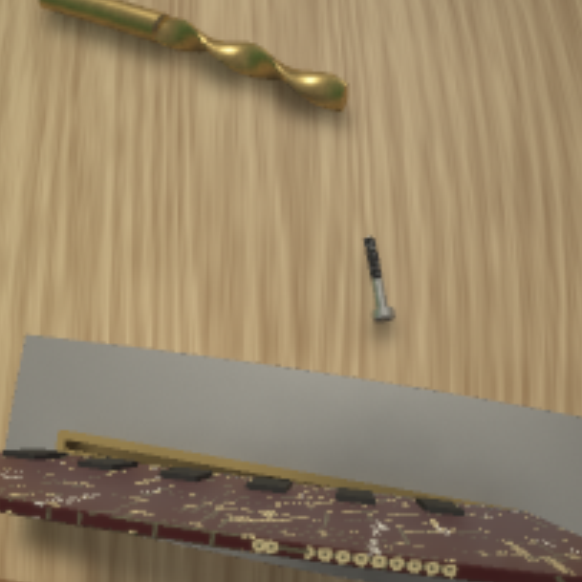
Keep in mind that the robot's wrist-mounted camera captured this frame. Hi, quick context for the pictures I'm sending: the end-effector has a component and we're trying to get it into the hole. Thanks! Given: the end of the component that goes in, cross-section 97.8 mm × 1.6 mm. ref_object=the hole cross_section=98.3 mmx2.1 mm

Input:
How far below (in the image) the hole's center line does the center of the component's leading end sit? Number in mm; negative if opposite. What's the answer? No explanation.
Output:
0
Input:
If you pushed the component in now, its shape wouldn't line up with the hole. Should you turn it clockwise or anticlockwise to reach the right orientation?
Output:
Turn it clockwise.
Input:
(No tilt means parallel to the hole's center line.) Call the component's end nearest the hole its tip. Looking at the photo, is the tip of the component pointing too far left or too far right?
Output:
It's pointing too far left.
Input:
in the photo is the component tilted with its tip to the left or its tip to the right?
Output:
left
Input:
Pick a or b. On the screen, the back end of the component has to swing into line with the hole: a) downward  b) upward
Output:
b
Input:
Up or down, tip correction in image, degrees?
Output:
Down 4.6°
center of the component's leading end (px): [273, 484]
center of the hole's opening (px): [280, 483]
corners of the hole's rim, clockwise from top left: [73, 440], [507, 518], [505, 528], [71, 450]
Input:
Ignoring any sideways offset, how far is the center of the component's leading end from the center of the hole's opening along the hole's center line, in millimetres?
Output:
Can't tell exactly from nearly end-on: roughly 1 to 16 mm. A side view would settle it.
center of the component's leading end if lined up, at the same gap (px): [273, 482]
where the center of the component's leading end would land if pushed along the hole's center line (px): [280, 484]
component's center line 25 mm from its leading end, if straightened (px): [249, 483]
